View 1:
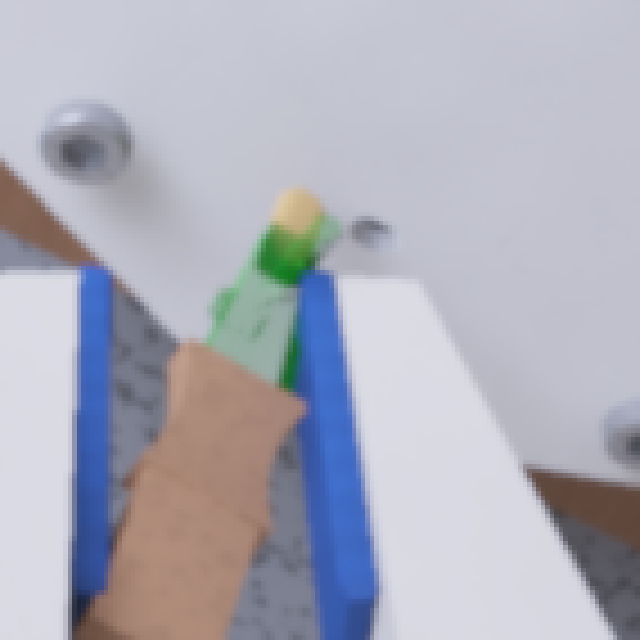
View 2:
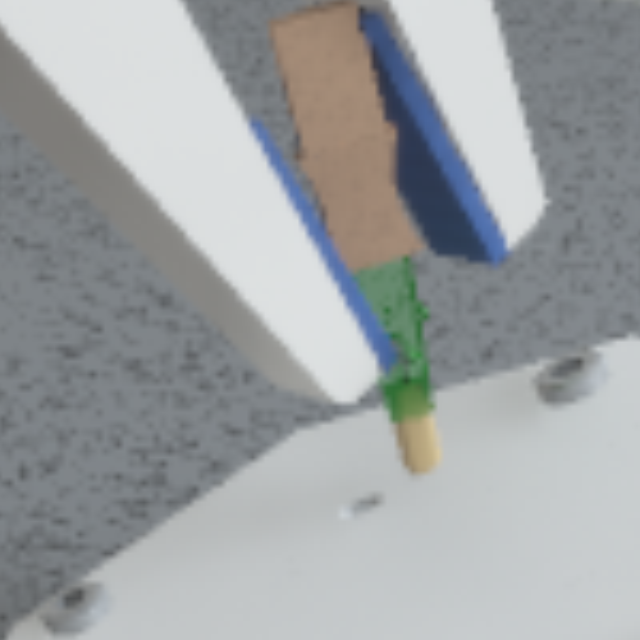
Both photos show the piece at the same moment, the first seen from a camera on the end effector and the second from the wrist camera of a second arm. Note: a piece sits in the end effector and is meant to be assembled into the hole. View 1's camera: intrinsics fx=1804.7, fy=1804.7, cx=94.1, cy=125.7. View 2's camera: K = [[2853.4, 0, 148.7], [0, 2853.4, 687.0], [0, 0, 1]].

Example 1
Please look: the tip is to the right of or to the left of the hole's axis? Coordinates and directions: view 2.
Right
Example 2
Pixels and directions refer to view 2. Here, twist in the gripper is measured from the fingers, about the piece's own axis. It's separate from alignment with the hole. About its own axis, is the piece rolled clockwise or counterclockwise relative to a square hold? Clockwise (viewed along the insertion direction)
Clockwise
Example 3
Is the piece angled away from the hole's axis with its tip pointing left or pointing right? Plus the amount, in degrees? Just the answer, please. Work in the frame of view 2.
Left, 10.0°
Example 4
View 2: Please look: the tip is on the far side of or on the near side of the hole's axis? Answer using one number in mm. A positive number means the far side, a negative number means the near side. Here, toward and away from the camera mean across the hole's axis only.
-1
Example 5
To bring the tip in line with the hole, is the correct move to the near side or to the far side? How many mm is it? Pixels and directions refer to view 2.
Far side, 1 mm
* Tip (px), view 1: (305, 198)
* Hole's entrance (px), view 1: (375, 235)
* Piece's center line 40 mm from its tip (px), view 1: (151, 630)
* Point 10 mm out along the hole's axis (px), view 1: (371, 334)
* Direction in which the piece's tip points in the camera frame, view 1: [0.30, -0.54, 0.79]
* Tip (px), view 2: (424, 469)
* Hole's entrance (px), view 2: (361, 506)
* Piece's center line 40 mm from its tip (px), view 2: (317, 36)
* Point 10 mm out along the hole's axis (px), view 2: (316, 413)
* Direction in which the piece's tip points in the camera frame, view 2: [0.26, 0.85, 0.45]
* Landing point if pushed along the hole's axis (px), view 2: (429, 479)
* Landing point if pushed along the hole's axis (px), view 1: (306, 188)
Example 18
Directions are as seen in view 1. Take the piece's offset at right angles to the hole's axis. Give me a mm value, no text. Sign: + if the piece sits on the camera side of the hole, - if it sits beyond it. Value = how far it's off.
4
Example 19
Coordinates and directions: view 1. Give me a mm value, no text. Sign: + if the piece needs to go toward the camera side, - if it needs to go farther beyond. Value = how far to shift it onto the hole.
-4
